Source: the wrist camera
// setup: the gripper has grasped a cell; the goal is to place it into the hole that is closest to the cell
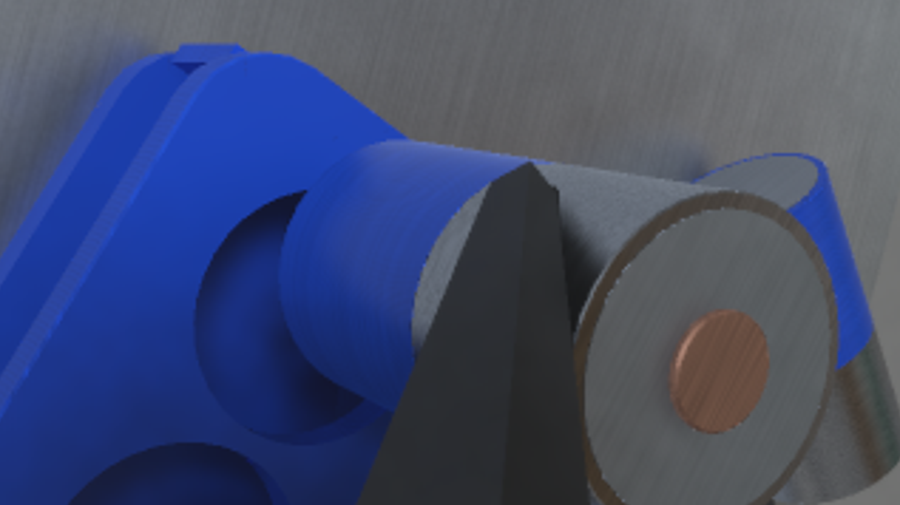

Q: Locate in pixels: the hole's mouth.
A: (319, 318)
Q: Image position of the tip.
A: (399, 269)
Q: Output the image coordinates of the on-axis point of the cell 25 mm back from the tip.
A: (504, 303)
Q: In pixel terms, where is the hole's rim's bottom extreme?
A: (281, 443)
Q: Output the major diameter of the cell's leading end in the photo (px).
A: 258 px
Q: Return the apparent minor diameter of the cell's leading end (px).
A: 226 px
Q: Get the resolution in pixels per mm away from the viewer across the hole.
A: 6.6
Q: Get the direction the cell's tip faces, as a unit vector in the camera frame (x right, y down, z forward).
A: [-0.59, -0.18, 0.79]
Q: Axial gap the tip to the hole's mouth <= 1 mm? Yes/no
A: No
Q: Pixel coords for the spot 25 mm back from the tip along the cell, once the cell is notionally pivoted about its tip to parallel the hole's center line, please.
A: (510, 297)
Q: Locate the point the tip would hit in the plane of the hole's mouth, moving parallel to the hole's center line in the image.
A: (345, 256)
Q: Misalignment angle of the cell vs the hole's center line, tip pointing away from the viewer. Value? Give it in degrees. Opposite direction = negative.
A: +1
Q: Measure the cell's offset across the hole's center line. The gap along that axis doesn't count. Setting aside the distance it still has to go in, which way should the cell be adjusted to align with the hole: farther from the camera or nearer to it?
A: Nearer
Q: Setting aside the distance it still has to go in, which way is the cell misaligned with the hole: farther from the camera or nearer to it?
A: Farther
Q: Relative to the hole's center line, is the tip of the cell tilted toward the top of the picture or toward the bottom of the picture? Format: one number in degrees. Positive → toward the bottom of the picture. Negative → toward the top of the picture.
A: -2
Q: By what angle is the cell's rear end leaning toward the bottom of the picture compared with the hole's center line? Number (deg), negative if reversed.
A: +2
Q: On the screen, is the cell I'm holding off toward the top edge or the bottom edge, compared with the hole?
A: top
